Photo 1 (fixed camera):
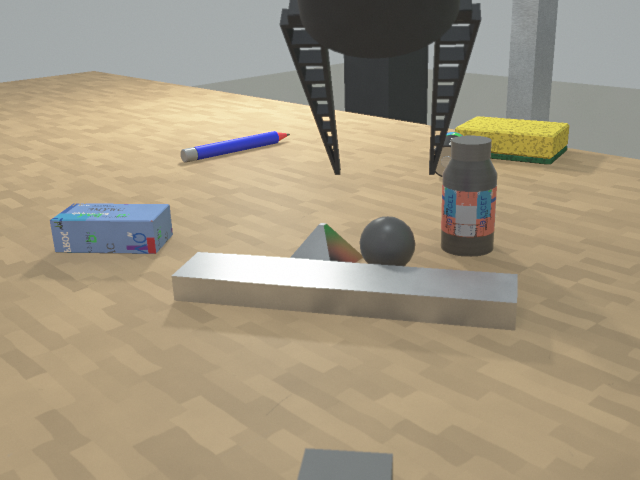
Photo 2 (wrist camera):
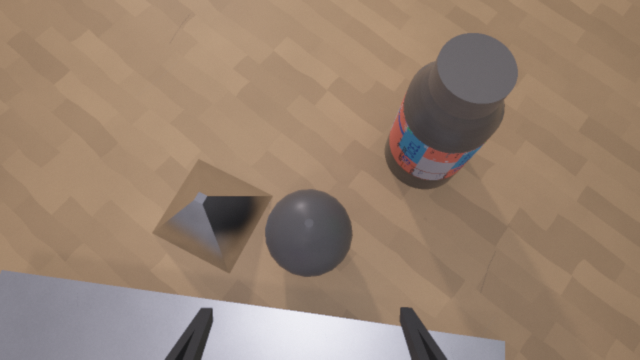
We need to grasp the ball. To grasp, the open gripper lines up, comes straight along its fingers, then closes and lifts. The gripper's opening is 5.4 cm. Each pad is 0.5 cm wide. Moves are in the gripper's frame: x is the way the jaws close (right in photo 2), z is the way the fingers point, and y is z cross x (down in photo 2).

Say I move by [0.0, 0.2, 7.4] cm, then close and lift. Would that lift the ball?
Yes.

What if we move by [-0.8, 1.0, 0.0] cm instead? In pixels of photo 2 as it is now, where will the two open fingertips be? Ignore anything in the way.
[186, 345] and [369, 344]

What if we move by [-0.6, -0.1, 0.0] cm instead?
[190, 311] and [378, 310]

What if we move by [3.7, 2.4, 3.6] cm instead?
[334, 315] and [475, 315]

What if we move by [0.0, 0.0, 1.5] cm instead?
[222, 287] and [391, 287]

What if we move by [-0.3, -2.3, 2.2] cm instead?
[211, 212] and [380, 213]
